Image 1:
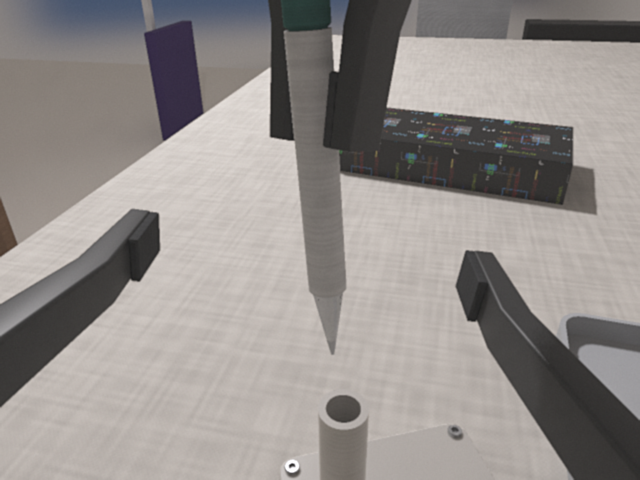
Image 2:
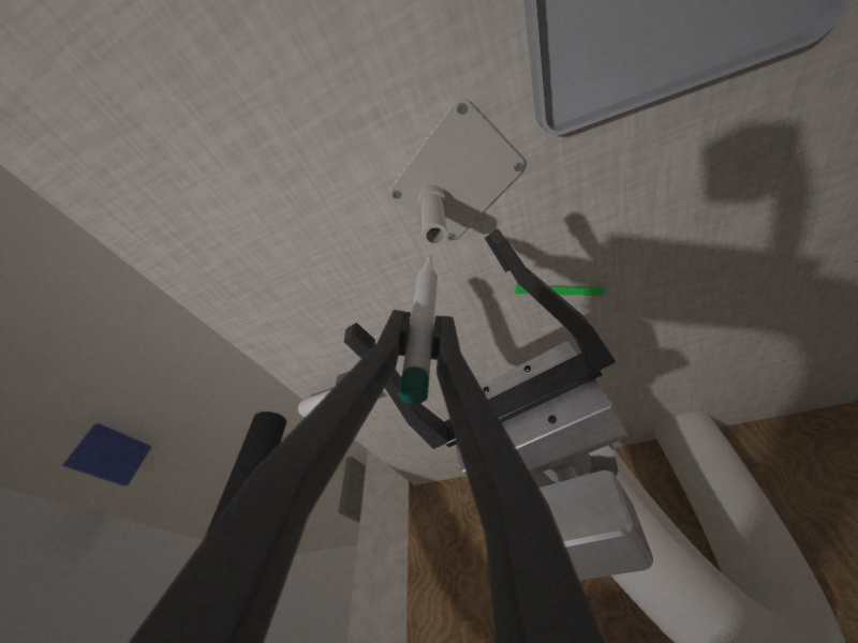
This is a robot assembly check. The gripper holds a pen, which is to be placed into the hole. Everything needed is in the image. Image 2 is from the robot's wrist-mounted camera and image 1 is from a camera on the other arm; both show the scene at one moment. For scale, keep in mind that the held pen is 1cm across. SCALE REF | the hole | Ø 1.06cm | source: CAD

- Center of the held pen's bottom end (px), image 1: (332, 353)
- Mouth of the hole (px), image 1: (343, 408)
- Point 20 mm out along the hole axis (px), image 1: (344, 358)
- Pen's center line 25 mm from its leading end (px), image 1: (326, 276)
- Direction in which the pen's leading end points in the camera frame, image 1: [0.07, 0.90, 0.44]
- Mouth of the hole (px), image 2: (435, 235)
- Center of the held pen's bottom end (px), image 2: (430, 255)
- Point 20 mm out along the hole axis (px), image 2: (436, 253)
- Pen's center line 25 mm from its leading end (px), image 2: (427, 280)
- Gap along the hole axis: 0.020 m
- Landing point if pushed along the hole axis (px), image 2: (429, 236)
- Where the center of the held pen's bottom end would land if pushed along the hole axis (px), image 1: (332, 404)
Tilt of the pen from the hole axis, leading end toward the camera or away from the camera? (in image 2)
Away
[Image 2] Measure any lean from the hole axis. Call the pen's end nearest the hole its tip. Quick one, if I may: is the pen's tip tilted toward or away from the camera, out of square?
Away
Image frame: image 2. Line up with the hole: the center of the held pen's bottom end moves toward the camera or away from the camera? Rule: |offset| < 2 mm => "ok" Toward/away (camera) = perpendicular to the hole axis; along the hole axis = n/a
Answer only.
ok
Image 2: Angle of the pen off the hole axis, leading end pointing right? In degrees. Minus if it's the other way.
5
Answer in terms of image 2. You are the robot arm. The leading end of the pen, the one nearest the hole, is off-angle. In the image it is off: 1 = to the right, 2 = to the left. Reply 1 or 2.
1
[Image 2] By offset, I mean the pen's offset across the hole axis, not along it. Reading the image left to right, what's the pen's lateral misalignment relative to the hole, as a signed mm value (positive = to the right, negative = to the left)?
-4 mm
